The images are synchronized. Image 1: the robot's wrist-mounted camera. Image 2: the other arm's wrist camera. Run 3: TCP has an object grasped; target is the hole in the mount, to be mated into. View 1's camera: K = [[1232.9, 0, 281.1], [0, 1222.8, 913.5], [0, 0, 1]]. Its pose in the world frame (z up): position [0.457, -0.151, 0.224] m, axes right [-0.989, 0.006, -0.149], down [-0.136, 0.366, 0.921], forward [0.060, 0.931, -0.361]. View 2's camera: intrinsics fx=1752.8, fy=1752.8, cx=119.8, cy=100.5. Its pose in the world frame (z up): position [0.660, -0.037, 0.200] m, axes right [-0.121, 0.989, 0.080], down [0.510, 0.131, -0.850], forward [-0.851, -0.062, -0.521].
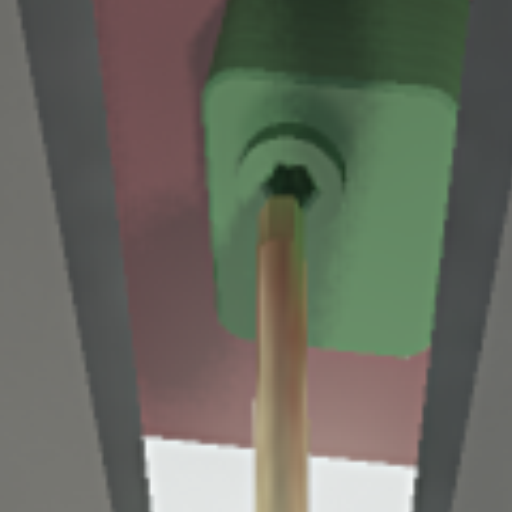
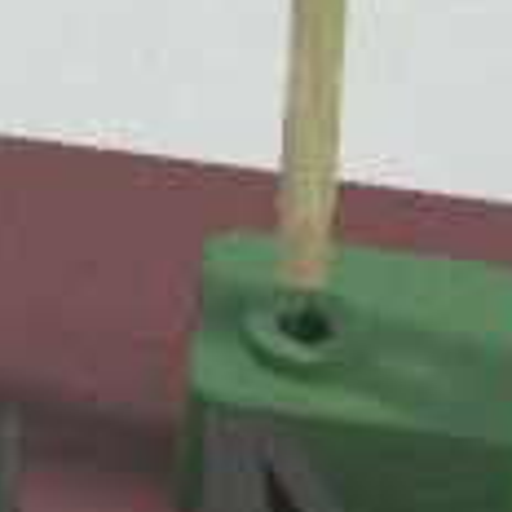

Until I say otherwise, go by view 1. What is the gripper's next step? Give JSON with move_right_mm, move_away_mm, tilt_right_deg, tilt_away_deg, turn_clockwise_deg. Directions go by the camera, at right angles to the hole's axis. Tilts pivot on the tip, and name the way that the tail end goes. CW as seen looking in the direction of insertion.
{"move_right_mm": 0.5, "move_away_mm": 1.1, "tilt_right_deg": -7, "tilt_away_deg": 6, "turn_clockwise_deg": 0}
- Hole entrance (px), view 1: (290, 188)
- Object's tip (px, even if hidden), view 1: (281, 214)
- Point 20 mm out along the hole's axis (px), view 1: (269, 289)
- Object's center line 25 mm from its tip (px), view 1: (281, 334)
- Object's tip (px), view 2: (302, 280)
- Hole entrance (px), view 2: (304, 322)
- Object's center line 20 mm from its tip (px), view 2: (310, 134)
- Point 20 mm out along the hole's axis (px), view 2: (326, 194)
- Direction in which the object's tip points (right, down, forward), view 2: [-0.01, 0.92, 0.38]
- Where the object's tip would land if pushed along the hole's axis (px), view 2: (294, 322)
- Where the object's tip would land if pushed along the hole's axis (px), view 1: (288, 181)

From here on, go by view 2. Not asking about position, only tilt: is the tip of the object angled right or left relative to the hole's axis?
Right

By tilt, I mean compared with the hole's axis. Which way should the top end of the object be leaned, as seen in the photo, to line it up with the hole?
Right
